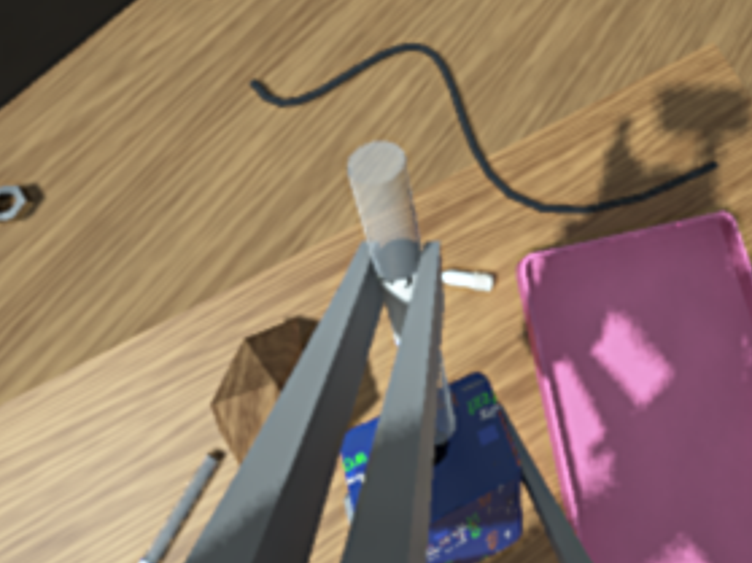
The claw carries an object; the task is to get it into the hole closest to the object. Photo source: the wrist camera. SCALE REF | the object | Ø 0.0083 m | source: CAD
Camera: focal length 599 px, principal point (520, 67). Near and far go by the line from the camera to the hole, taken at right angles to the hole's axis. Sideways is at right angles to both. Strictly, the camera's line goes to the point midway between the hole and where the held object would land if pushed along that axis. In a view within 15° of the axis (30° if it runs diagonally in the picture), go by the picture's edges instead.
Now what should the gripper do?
Move the object 3.2 mm left and 0.6 mm toward the camera. Then guide it straight in.
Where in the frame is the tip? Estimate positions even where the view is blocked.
(438, 427)
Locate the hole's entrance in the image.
(430, 446)
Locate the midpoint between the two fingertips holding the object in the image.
(405, 267)
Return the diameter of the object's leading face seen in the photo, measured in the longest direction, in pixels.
33
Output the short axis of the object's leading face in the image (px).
29
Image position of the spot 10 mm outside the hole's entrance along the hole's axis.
(426, 432)
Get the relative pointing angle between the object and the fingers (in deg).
72
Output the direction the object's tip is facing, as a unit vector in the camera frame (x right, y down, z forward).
[0.00, 0.77, 0.64]
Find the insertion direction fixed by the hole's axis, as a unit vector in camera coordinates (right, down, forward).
[0.01, 0.75, 0.66]
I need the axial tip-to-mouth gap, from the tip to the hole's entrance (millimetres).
8.1
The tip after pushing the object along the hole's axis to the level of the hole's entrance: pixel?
(441, 438)
